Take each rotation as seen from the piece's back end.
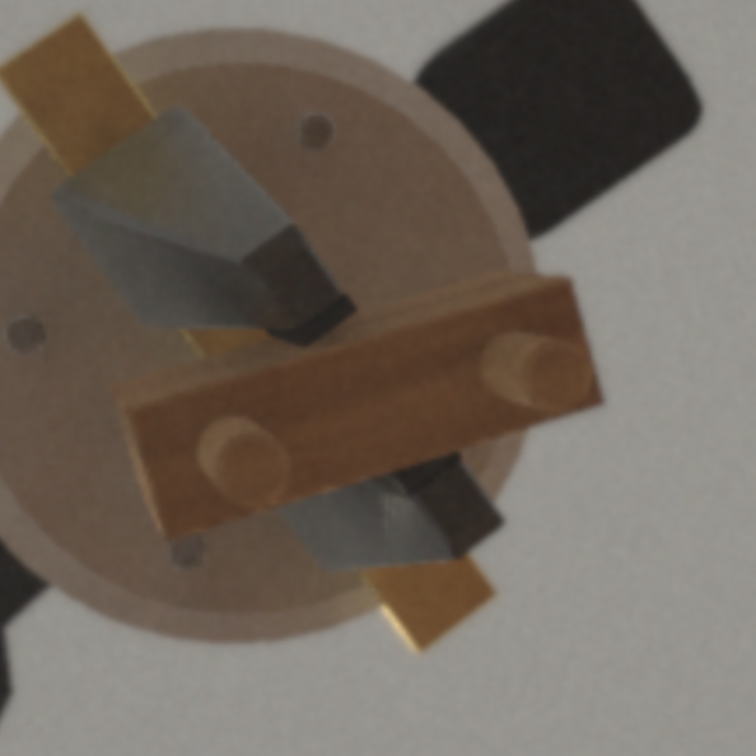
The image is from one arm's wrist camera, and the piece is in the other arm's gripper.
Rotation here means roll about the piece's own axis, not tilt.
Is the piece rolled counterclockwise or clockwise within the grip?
Counterclockwise

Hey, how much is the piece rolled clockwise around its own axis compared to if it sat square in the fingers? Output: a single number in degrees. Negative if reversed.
-20
